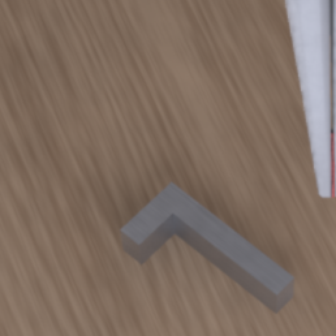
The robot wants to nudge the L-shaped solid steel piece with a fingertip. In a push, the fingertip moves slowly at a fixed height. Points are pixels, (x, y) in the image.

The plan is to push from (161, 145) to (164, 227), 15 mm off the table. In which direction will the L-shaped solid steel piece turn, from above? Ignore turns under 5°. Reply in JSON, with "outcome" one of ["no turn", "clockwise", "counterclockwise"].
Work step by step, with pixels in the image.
In the image, it goes mostly down.
The center of mass is at (206, 243).
The push's line passes left of the center of mass.
Pushing down, left of the center of mass, turns it counterclockwise.
Answer: {"outcome": "counterclockwise"}
